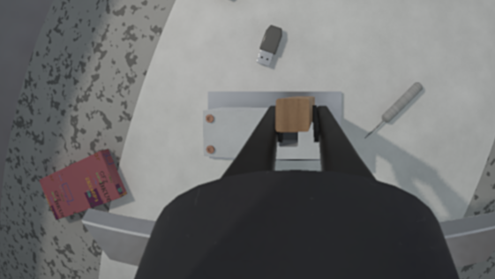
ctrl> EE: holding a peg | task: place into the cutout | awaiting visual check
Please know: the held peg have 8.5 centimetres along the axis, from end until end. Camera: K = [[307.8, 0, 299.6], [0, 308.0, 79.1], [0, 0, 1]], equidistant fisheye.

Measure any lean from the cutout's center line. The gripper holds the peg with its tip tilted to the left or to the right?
The tip is tilted to the right.
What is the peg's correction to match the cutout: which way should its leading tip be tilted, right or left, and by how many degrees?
Left, 4 degrees
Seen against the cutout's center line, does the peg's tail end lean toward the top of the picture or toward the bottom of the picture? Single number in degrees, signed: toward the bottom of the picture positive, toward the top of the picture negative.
0
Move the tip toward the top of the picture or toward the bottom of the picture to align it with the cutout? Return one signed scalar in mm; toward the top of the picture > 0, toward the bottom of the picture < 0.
-22.4
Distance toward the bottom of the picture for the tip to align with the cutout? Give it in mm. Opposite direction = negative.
22.4
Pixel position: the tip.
(305, 105)
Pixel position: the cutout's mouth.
(288, 137)
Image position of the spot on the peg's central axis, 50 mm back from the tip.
(299, 110)
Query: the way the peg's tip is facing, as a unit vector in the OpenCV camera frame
[0.07, 0.04, 1.00]
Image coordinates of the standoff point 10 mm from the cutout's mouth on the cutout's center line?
(287, 139)
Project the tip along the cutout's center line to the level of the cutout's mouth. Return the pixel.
(305, 105)
